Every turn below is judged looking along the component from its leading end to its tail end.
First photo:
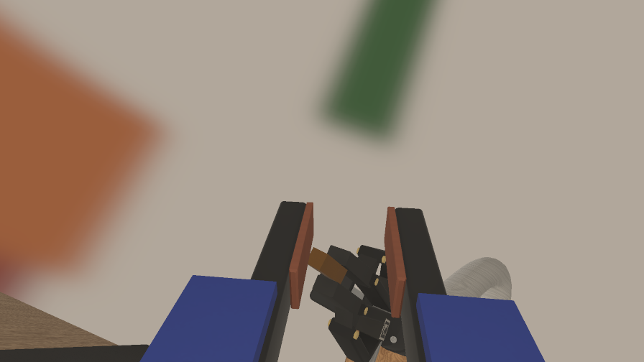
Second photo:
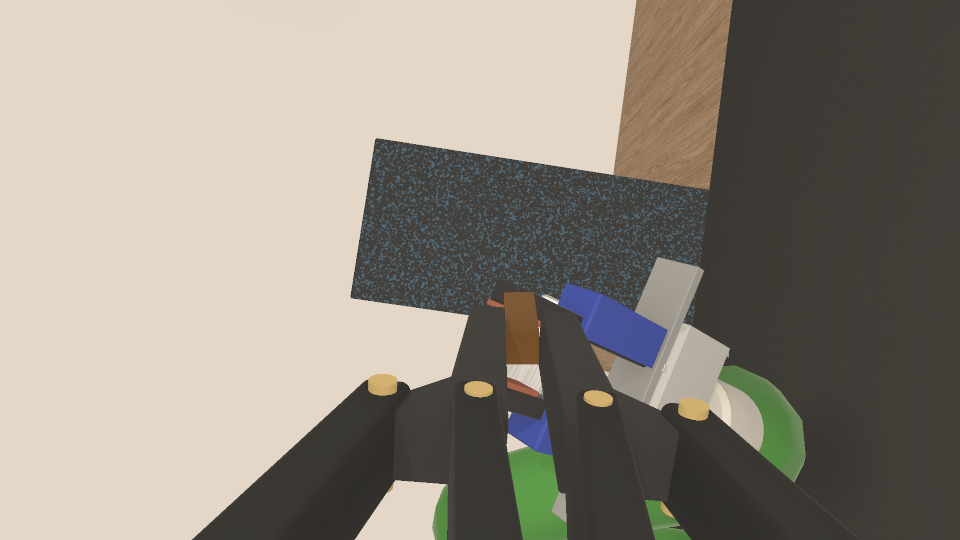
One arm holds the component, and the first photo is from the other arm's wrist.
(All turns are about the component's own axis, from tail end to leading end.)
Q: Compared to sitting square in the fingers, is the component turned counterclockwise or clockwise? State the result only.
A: Clockwise
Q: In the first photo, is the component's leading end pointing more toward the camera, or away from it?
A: Toward
